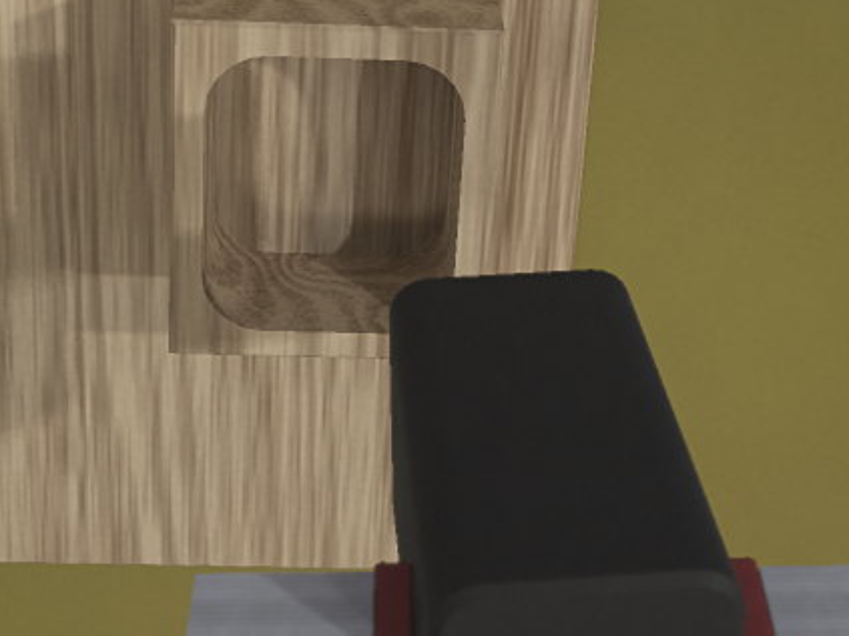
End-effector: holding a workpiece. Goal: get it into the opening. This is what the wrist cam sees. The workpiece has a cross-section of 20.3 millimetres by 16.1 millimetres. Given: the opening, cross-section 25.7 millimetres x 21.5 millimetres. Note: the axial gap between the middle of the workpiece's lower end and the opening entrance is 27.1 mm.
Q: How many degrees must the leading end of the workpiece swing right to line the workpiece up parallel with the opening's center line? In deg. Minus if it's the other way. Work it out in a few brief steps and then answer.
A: Leading end at (508, 399)
20 mm back along its center line: (556, 612)
If it were straight, that would be at (540, 612)
The difference has a component of 15.9 px right
At about 17.69 px/mm, that's 15.9 / 17.69 = 0.9 mm
Its tail end leans asin(0.9 / 20) = 3° that way, so its leading end points left
Answer: 3
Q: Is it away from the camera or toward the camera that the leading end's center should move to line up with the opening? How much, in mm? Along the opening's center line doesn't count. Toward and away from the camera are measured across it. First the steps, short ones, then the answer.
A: Leading end at (508, 399), opening at (331, 199)
Gap along the axis ≈ 27.1 mm
Pushed straight in, it lands at (478, 206)
Its miss has a component of 16.5 px away from the camera
Scale that way ≈ 10.63 px/mm
Offset = 16.5 / 10.63 = 1.6 mm
Answer: 1.6 mm toward
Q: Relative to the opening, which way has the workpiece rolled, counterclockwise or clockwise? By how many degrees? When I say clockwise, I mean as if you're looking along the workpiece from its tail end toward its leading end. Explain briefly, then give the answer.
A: Across its leading end, its midline runs from (398, 406) to (616, 392)
Matched to the opening, that would run from (398, 399) to (615, 398)
So it's rolled about 4° counterclockwise
Answer: 4° counterclockwise
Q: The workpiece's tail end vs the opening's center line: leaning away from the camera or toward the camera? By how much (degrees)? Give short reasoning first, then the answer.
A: If it were straight, the workpiece would be seen about 36° from end-on
It's seen about 36° from end-on
Its tail end leans 36 - 36 = 0°
Answer: 0°
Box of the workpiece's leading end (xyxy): [396, 270, 620, 522]
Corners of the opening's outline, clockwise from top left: (204, 53), (469, 62), (450, 335), (200, 329)
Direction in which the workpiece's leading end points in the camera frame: [-0.08, -0.32, 0.94]
